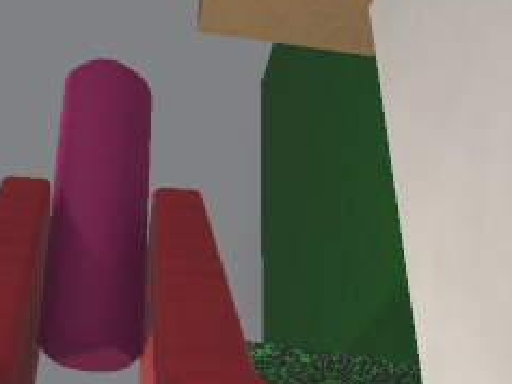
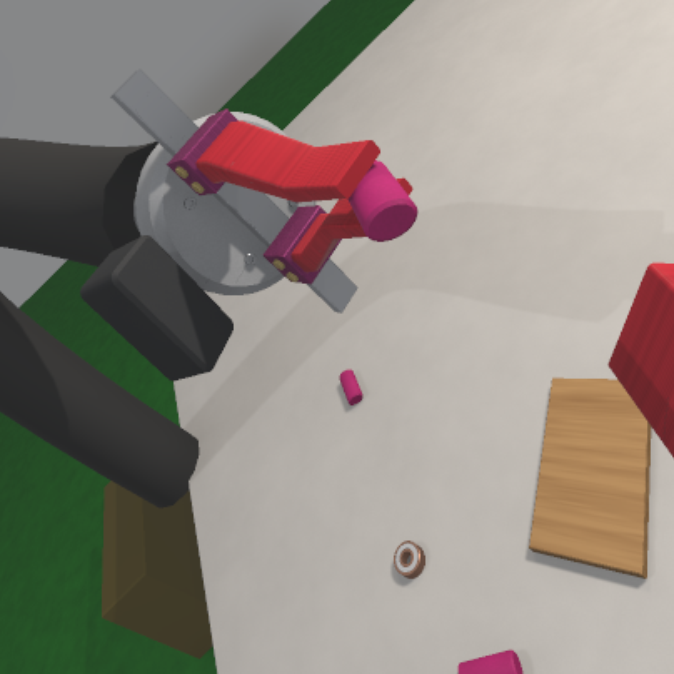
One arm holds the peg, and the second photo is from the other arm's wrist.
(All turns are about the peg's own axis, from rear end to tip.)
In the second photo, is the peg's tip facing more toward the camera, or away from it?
Toward

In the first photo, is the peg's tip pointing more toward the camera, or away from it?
Away

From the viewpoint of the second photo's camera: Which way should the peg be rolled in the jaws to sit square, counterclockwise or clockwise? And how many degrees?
11 deg counterclockwise
